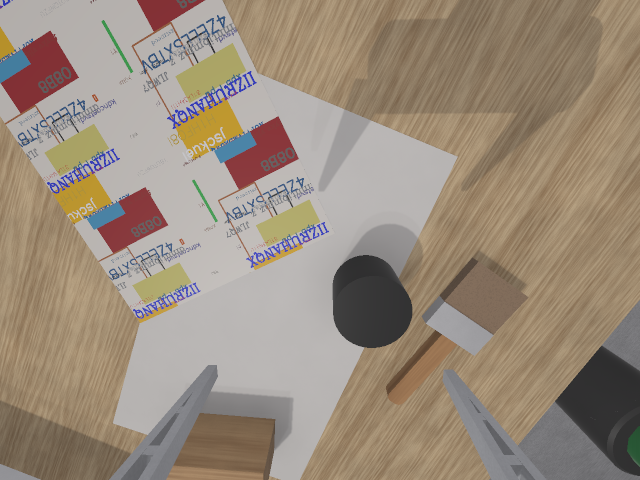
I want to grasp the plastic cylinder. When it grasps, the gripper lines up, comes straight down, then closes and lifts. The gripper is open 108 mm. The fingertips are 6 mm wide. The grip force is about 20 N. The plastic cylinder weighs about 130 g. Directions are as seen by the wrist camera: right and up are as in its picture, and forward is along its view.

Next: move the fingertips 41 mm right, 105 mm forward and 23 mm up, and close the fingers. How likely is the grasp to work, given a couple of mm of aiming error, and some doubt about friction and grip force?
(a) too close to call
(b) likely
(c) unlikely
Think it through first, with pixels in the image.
Open fingertips: [309, 288] and [441, 289]
Their height above the table: 30 mm
Way in: clear.
The fingers overlap it by 23 mm from their tips.
Width at the pads: 58 mm
Once gripped, the pads press on it about 15° from head-on.
Weight: about 130 g
Center of mass: [368, 298], 10 mm horizontally from the middle of where it's gripped
The pads can hold that.
Answer: b
